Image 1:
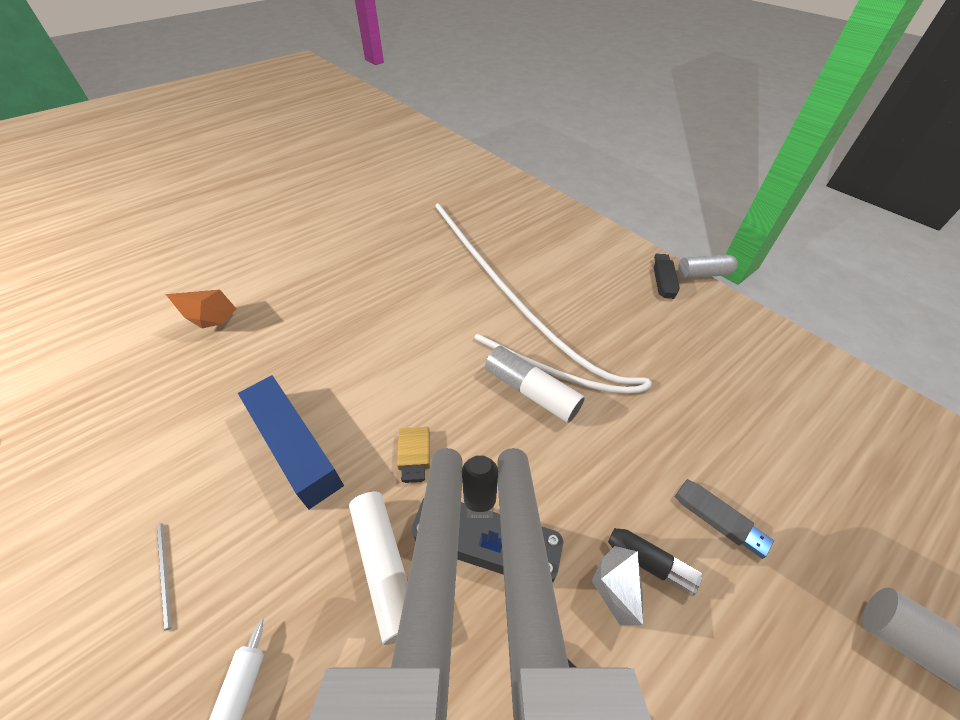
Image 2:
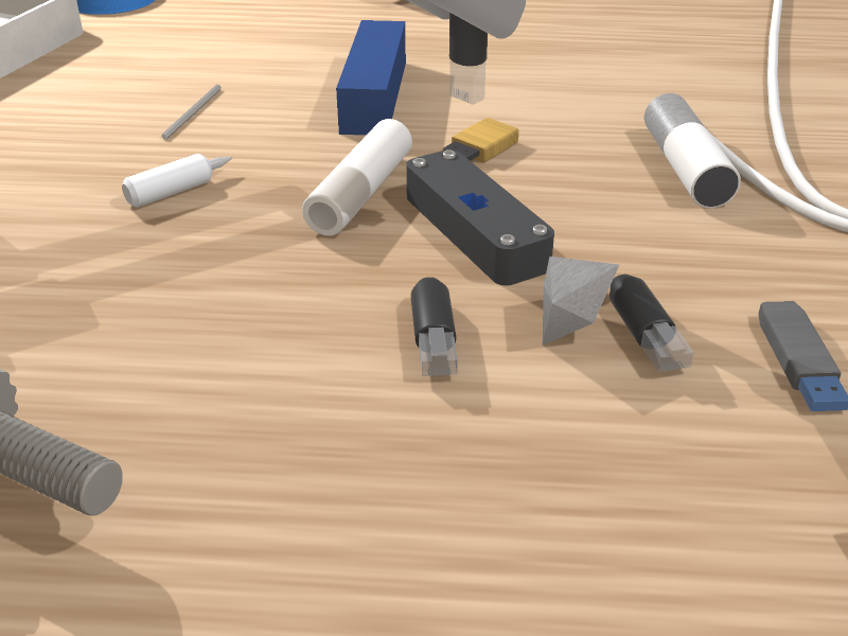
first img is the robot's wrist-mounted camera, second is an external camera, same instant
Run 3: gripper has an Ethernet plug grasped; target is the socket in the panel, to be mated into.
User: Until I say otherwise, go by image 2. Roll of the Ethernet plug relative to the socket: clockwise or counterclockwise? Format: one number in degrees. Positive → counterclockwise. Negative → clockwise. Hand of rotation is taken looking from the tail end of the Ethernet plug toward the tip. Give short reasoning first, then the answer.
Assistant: Across its tip, its midline runs from (455, 93) to (478, 102)
Matched to the socket, that would run from (459, 91) to (474, 103)
So it's rolled about 17° counterclockwise
Answer: 17
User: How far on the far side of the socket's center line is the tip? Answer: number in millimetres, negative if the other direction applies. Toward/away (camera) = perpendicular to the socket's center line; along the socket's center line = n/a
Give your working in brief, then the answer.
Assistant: Image 2: tip at (466, 97), socket at (473, 201)
Image 1: tip at (479, 511), socket at (491, 542)
Let g be the gap along the axis, d the offset away from image 2's camera, and s the offset to the right in image 2
s ≈ -3.5 mm
In image 2 it looks 38.4 mm out along the axis: 0.86 g + 0.5 d = 38.4
In image 1 it looks -5.9 mm across the axis (right is positive): -0.72 d + 0.7 s = -5.9
Solving: g = 41.9 mm, d = 4.8 mm
Answer: 4.8
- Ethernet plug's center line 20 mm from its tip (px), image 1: (479, 493)
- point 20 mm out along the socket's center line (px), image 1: (491, 529)
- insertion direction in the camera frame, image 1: [0.00, 0.63, 0.77]
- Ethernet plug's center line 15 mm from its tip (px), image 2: (467, 59)
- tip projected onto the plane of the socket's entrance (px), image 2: (464, 195)
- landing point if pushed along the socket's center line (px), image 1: (479, 540)
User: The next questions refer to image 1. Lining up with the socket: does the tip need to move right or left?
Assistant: right
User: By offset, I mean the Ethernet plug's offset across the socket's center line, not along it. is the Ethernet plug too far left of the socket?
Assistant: yes
